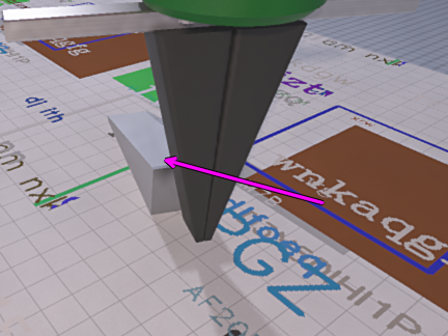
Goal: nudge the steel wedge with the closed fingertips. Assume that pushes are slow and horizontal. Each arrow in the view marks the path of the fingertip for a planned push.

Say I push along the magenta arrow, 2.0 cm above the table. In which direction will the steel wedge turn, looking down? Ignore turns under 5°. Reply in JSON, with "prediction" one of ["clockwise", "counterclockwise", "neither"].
{"prediction": "clockwise"}
